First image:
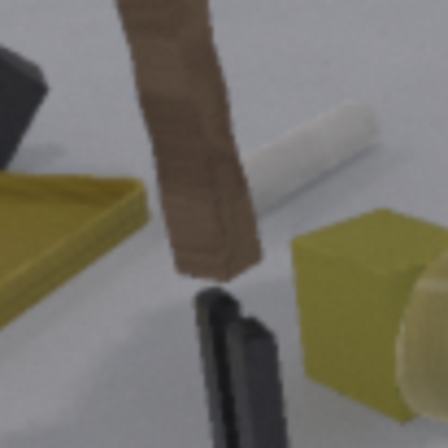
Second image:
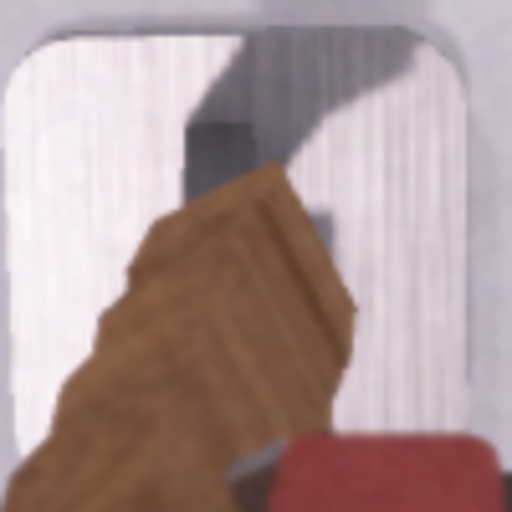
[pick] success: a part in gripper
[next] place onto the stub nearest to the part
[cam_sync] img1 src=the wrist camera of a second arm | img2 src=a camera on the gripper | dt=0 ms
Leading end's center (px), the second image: [253, 269]
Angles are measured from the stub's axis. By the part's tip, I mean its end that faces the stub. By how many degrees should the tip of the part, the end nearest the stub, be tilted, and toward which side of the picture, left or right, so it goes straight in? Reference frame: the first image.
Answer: 5° to the left
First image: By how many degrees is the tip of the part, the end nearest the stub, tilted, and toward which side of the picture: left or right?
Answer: 5° to the right
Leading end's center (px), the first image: [220, 267]
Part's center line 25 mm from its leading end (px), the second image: [225, 356]
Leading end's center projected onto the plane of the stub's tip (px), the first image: [223, 286]
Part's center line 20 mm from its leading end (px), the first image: [196, 157]
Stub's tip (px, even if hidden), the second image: [226, 278]
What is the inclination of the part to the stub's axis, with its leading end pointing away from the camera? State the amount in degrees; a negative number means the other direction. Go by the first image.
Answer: 2
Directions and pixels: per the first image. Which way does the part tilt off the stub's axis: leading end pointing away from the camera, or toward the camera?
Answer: Away
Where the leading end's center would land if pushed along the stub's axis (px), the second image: [252, 259]
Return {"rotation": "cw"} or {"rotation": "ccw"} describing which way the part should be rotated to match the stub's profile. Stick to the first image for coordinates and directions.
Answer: {"rotation": "cw"}
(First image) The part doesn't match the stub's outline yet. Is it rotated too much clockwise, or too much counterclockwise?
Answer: It's rotated too much counterclockwise.
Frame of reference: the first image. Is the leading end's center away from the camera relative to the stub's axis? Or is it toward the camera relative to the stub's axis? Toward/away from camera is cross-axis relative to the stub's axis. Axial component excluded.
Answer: Away
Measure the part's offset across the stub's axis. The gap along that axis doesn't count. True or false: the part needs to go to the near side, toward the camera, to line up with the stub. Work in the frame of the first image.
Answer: True
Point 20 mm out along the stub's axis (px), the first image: [201, 178]
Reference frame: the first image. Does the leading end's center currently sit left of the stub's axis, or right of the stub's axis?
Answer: Right
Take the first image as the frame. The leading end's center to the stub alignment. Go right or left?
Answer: Left
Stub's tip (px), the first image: [215, 291]
